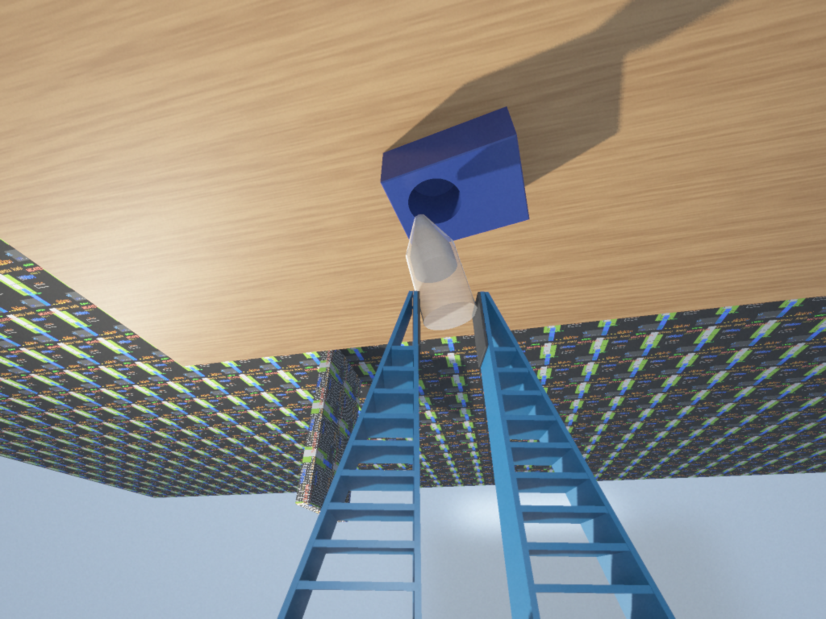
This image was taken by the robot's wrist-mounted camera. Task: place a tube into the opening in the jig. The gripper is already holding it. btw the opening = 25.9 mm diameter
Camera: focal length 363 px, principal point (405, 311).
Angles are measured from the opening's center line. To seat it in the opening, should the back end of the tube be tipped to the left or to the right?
left

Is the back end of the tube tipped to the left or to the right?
right

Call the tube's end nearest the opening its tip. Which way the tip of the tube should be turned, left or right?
It should be turned to the right.

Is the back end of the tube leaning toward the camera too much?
No

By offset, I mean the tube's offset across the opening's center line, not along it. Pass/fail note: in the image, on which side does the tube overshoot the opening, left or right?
Left

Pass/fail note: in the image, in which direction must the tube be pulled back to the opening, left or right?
Right

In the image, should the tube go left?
No
